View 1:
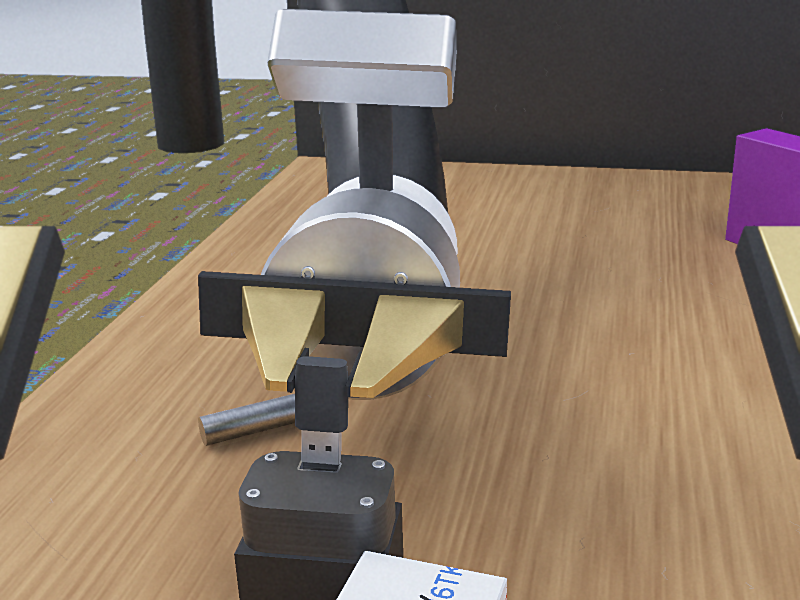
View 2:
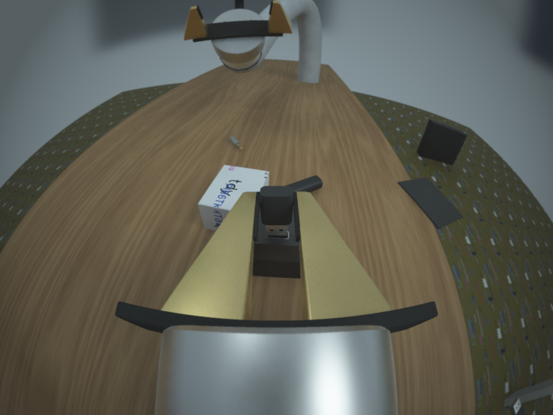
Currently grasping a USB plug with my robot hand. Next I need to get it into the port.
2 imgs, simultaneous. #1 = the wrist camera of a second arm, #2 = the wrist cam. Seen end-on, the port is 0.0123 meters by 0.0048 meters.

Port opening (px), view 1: (319, 466)
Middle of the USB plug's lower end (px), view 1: (321, 460)
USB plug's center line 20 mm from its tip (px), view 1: (321, 403)
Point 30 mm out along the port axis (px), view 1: (313, 383)
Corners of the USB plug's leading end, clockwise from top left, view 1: (304, 455), (341, 458), (338, 465), (301, 462)
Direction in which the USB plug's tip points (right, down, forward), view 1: [-0.03, 0.94, 0.34]
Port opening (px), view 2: (277, 234)
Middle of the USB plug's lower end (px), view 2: (276, 232)
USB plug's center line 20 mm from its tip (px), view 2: (276, 210)
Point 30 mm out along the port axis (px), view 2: (280, 196)
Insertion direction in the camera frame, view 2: [-0.05, 0.71, 0.71]
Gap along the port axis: 2.1 mm
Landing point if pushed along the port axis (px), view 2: (276, 234)
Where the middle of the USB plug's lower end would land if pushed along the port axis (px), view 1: (321, 465)
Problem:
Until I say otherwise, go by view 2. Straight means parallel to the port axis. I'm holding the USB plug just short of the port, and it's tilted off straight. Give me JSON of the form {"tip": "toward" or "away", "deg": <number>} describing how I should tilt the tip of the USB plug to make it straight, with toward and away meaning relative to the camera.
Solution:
{"tip": "toward", "deg": 4.7}
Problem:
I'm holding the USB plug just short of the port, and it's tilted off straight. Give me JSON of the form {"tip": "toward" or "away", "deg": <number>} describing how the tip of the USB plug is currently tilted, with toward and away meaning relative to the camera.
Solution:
{"tip": "away", "deg": 4.7}
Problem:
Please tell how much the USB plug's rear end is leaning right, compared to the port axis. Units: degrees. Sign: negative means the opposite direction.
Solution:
-2.4
